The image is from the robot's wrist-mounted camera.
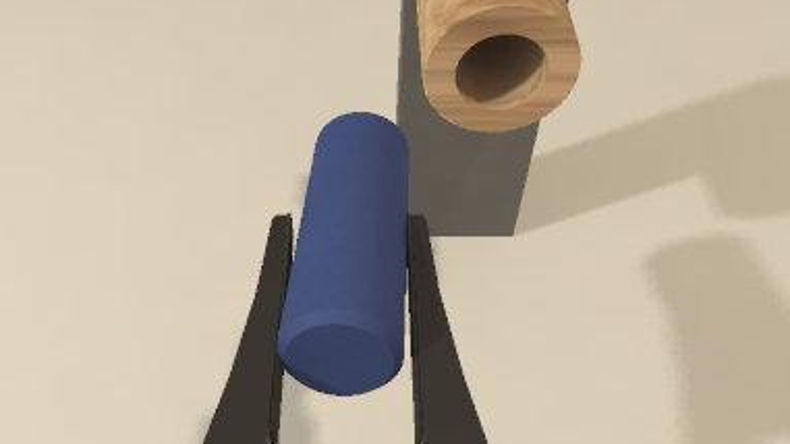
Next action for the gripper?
Tilt the held peg's back end 2° to the right and 10° further from the camera, pivoting on its tip. Shift the held peg 28.7 mm to the right and 2.5 mm nearer to the camera. Then guide it straight in.

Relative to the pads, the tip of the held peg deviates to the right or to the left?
right
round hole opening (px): (501, 73)
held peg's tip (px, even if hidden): (362, 149)
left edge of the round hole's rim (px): (454, 79)
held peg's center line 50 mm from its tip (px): (341, 338)
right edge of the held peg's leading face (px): (402, 145)
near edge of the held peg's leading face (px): (357, 114)
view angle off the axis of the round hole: 38°
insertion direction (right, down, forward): [0.00, -0.78, 0.63]
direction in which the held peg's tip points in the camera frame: [0.06, -0.66, 0.75]
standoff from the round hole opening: 15.1 mm
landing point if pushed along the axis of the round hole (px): (362, 99)
